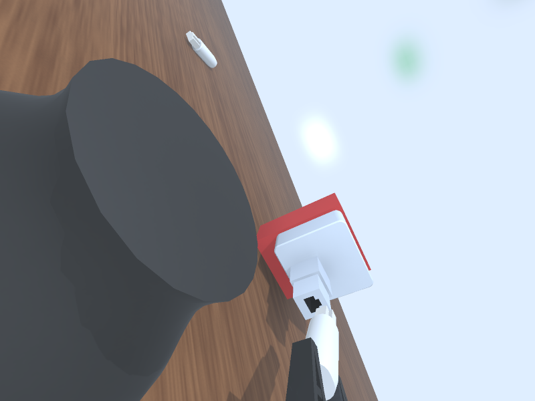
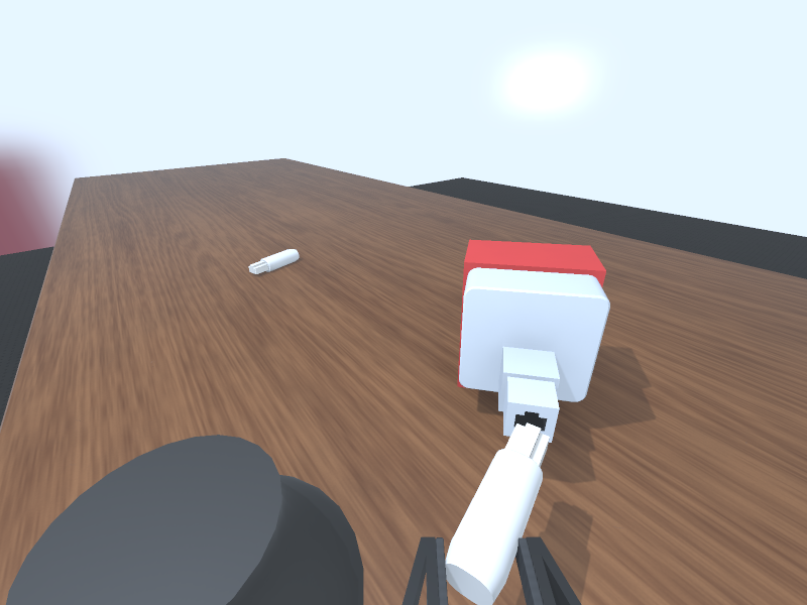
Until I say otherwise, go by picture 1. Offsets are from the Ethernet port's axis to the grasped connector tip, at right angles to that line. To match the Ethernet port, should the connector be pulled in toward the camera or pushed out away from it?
Pushed out
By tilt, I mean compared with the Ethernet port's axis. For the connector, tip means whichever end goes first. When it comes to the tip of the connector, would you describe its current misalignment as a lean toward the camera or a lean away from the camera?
Away
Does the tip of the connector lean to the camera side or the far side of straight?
It leans to the far side, by 19°.
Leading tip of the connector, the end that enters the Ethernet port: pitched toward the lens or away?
Away
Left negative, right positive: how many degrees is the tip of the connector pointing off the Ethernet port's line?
7°
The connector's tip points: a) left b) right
b
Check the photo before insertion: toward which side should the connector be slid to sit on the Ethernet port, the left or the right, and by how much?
The left, 7.4 mm
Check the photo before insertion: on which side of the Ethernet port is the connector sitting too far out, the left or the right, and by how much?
The right, 7.4 mm
